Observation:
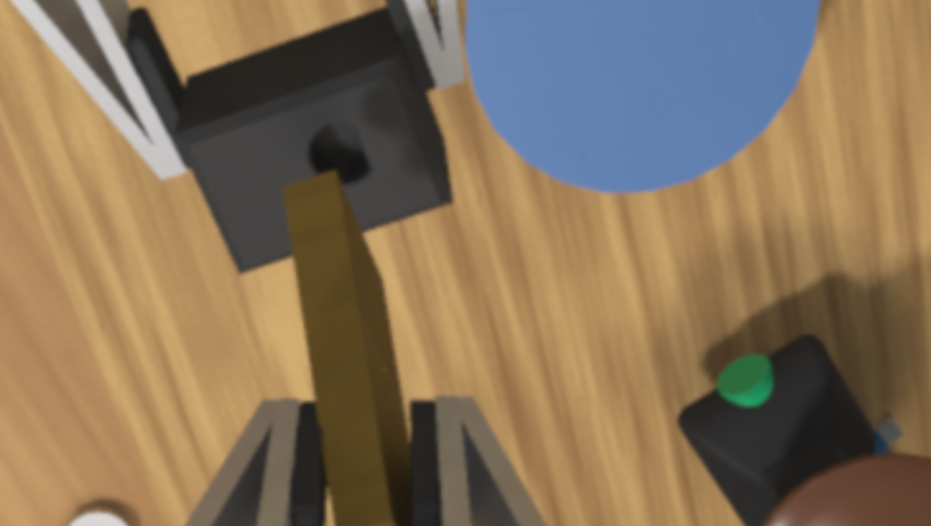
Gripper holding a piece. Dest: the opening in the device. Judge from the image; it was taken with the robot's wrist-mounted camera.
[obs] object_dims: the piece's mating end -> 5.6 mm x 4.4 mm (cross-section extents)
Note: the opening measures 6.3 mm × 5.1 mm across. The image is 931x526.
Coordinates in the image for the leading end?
[327, 195]

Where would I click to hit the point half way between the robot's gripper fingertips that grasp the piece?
[368, 439]

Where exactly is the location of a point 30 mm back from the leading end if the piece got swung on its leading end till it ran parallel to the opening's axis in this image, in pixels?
[325, 376]

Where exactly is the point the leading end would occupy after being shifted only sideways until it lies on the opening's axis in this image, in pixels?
[343, 215]

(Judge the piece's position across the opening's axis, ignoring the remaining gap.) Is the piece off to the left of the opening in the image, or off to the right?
It's off to the left.

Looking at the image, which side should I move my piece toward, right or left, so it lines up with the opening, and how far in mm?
Right, 1 mm

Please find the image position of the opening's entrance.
[342, 154]

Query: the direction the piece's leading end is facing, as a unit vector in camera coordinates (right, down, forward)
[-0.14, -0.68, 0.72]

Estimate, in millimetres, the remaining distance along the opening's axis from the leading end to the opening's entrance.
13 mm

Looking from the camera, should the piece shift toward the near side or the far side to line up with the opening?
Far side

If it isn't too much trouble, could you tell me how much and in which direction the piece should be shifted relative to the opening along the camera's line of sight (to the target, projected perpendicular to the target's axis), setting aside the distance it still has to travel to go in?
2 mm away from the camera

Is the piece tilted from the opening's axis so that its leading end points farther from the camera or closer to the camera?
closer

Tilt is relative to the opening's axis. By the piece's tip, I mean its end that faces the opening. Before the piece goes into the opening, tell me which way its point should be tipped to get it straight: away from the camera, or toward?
Away

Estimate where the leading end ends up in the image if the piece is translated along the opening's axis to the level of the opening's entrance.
[328, 135]
